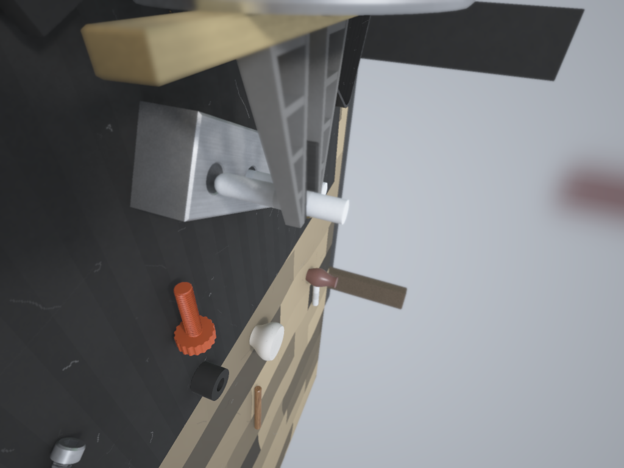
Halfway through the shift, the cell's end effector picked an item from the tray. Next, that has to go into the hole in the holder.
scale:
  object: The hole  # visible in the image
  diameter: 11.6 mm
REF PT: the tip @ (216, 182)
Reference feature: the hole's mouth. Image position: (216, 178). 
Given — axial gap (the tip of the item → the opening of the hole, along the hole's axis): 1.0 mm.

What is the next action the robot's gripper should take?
Shift the item 1 mm up in the image. Then push it straight in.
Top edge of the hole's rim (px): (219, 163)
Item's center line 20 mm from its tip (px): (265, 193)
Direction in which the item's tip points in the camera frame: [-0.94, -0.24, 0.25]
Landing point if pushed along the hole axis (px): (214, 181)
